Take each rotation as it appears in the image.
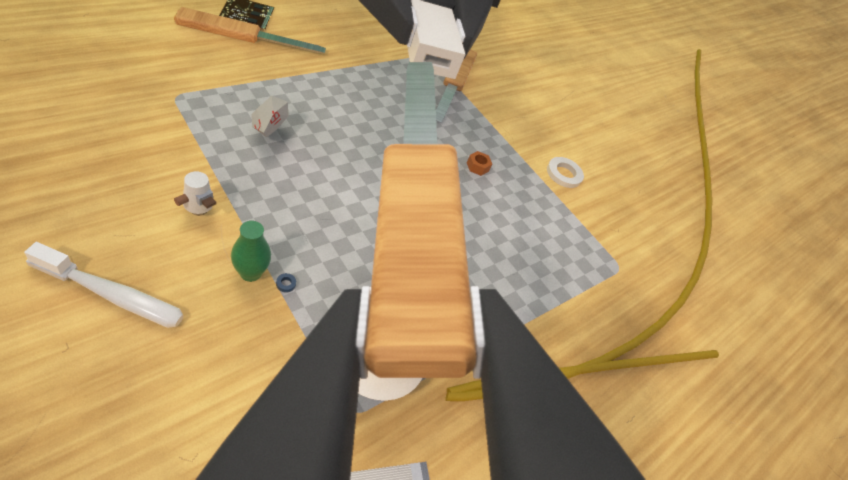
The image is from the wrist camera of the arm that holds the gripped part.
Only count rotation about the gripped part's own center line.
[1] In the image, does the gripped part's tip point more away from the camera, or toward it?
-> away
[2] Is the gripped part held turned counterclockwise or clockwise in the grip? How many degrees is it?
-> 0°
